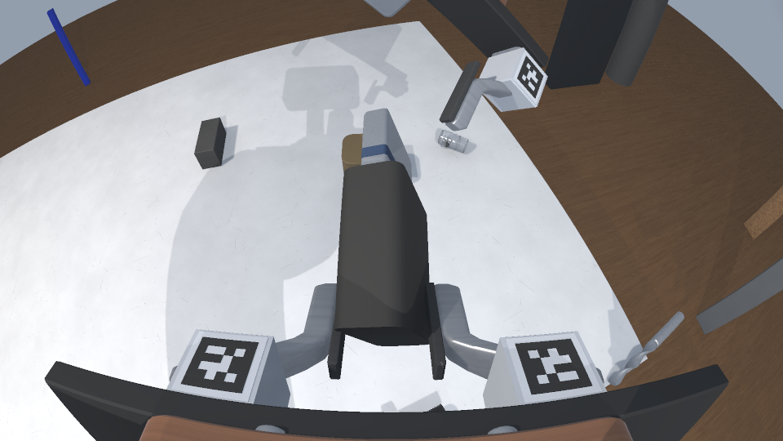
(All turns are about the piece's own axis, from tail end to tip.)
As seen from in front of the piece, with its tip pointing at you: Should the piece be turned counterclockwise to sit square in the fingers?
yes
